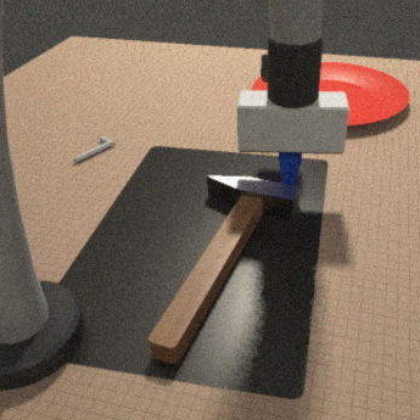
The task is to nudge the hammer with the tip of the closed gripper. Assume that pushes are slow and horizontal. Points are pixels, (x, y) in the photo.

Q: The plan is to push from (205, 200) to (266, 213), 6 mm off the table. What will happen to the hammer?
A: It slides, and turns counterclockwise by about 20° (seen from above).
